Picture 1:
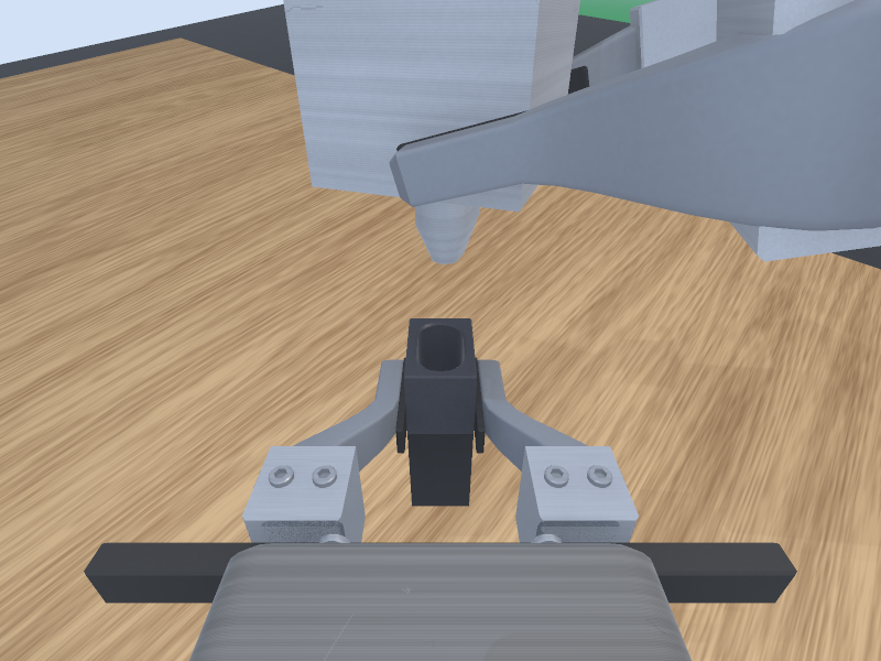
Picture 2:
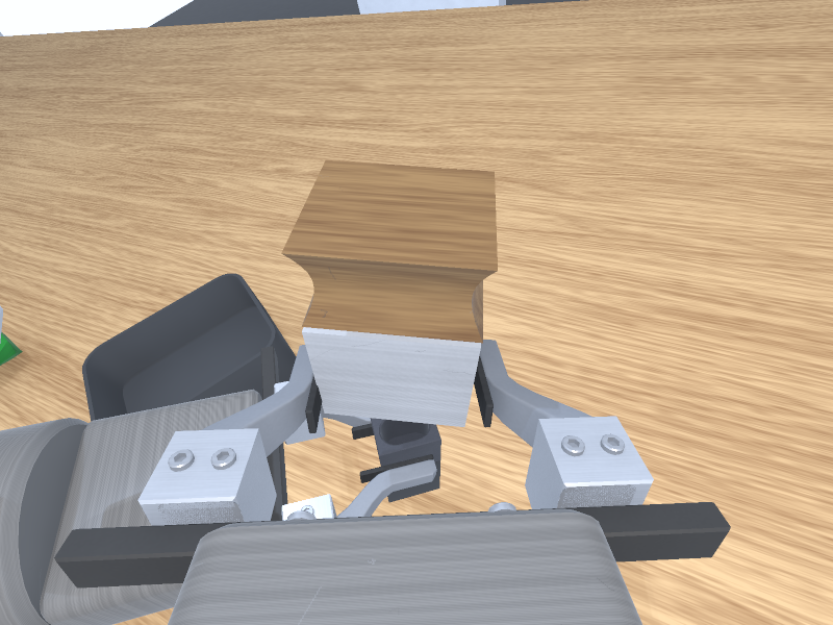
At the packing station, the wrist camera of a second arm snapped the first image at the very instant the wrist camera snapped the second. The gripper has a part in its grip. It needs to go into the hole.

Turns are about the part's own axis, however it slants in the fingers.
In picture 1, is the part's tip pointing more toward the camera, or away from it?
Away

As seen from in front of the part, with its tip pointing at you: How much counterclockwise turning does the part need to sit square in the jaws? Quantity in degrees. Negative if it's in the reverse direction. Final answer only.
-8

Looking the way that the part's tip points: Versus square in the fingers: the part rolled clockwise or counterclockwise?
Clockwise
